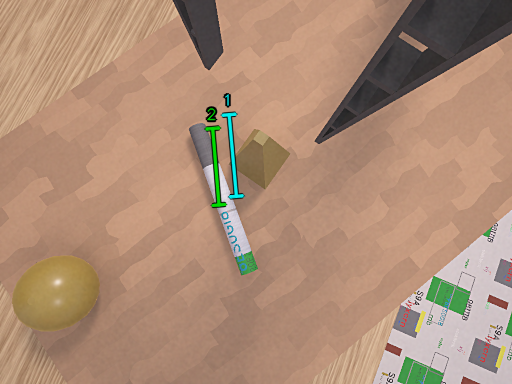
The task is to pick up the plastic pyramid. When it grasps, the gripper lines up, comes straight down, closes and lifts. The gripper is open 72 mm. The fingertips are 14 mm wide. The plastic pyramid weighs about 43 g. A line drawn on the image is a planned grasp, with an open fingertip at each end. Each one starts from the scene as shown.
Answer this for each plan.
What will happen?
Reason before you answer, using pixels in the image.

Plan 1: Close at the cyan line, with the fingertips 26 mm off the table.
Open fingertips: (229, 114) and (236, 196)
Way in: clear.
The fingers overlap it by 9 mm from their tips.
They only catch its edge, so the first finger pushes it aside.
Answer: A finger catches its edge, and pushes it aside.

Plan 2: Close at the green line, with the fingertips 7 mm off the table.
Open fingertips: (212, 128) and (218, 204)
Way in: a finger hits the marker at (225, 207).
Answer: A finger hits the marker on the way in.
